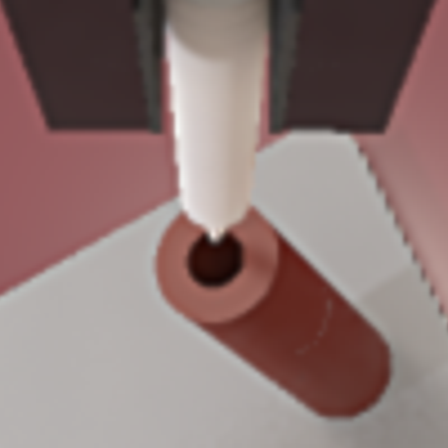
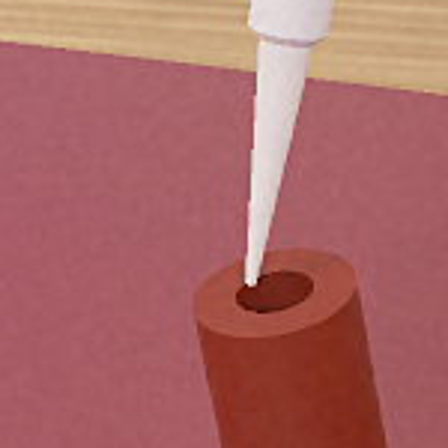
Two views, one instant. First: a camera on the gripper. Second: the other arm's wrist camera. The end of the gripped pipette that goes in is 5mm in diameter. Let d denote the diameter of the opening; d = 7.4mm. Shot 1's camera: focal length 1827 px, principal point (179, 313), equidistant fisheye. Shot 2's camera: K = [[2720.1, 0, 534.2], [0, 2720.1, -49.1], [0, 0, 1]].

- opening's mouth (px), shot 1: (215, 259)
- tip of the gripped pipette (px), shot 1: (215, 236)
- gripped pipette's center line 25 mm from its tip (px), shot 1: (216, 193)
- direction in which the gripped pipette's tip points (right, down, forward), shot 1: [0.02, 0.14, 0.99]
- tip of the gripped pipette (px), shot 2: (250, 283)
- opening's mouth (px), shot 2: (274, 291)
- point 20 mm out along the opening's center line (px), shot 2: (237, 101)
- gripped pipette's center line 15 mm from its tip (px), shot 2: (273, 129)
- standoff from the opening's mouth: 0.3 mm
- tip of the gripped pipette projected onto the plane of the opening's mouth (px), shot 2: (251, 286)
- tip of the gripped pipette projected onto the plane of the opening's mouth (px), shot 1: (216, 237)
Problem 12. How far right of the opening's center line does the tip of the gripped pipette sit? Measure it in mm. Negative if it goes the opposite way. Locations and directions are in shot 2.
-2.0
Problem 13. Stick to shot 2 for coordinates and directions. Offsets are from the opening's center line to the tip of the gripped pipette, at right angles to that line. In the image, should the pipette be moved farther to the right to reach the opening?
Yes
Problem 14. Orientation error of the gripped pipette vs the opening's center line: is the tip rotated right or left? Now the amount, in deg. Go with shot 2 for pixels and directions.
18° left
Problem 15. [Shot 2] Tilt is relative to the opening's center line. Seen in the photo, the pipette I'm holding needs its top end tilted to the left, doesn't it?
Yes
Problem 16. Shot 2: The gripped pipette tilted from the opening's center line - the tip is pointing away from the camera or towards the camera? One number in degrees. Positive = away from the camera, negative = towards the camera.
-10
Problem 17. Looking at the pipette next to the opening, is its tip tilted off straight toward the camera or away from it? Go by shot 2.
Its tip is tilted off toward the camera.
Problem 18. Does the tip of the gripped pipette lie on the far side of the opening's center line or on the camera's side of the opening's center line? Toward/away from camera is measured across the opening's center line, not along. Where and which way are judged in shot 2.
far side
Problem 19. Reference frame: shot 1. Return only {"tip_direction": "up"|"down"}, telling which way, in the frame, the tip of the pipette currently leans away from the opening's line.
{"tip_direction": "up"}
